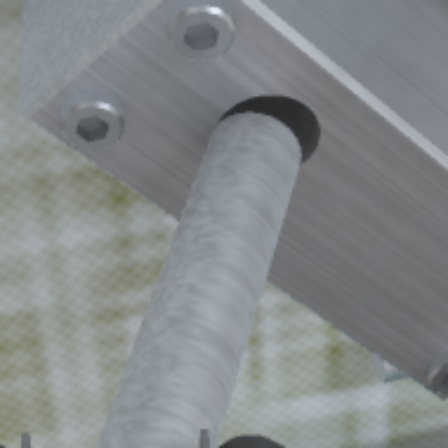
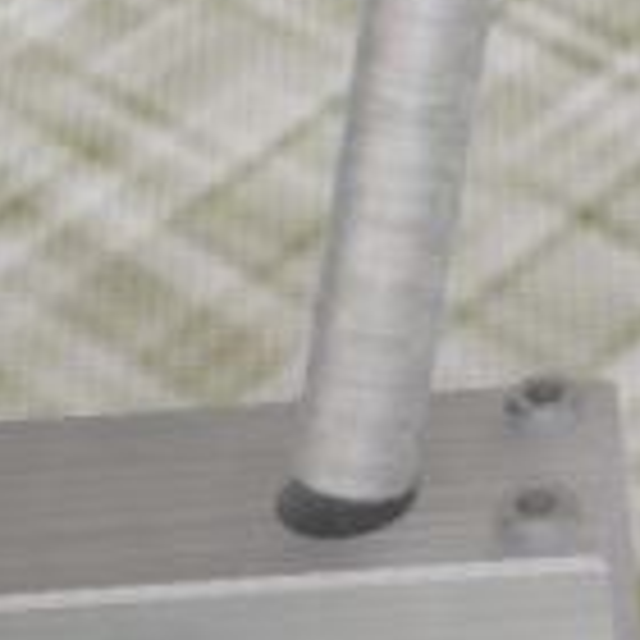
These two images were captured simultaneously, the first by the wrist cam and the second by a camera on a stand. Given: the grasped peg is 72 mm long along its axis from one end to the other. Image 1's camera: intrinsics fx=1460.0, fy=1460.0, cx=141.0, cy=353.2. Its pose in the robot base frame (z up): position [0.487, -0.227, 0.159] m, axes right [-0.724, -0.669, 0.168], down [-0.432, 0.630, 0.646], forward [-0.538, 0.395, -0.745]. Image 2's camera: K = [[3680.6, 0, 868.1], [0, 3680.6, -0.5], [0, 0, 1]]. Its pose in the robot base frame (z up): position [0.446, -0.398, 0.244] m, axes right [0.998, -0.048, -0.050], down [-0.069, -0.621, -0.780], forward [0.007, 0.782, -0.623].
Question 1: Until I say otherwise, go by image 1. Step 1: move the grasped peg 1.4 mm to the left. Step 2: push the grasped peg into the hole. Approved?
No. That move goes the wrong way. Tilt the grasped peg's rear end 15 degrees to the right and 6 degrees further from the camera, pivoting on its tip. Shift the grasped peg 1.4 mm to the right. Then slide it straight in.

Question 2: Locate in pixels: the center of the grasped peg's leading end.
[255, 151]

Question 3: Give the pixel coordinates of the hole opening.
[266, 137]

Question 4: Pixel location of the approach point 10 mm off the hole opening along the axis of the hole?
[274, 201]

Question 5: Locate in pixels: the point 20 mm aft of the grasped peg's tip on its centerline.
[214, 273]

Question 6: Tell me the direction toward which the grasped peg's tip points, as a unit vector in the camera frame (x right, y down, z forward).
[0.25, -0.69, 0.68]

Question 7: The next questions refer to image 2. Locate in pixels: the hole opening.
[346, 498]

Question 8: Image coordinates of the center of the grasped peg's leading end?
[353, 471]

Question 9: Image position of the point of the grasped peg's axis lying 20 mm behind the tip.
[389, 245]

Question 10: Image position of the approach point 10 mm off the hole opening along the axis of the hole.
[331, 393]

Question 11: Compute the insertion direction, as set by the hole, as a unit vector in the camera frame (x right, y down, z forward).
[0.06, 0.89, 0.45]

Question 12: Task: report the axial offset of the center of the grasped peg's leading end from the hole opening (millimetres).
1.6 mm

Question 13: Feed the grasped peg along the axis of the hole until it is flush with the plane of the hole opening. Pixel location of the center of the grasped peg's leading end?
[355, 488]

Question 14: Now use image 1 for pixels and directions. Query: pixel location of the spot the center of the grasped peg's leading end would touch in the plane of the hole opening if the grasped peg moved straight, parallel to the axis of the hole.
[253, 141]
